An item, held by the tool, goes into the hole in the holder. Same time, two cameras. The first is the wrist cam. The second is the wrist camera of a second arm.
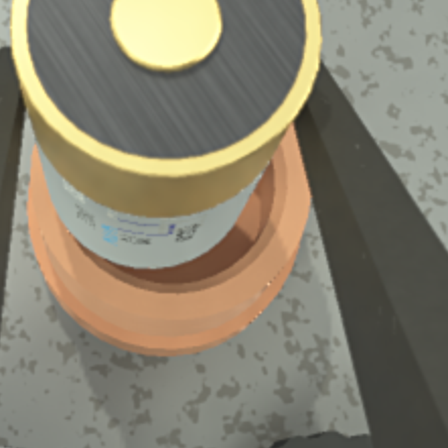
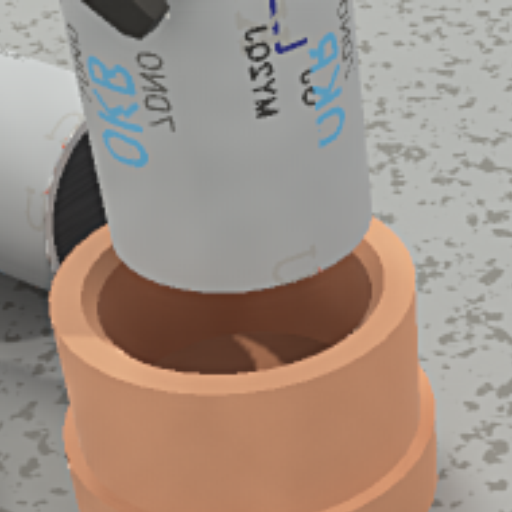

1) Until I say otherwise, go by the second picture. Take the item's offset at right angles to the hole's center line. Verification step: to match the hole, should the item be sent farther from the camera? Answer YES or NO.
NO

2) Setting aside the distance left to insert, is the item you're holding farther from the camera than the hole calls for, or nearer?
Farther

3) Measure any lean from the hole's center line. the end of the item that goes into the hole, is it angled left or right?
right

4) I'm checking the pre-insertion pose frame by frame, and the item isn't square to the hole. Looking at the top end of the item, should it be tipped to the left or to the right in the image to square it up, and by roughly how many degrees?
To the right, about 1.6°

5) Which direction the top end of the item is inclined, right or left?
It is inclined to the left.

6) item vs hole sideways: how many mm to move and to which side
2.1 mm, left
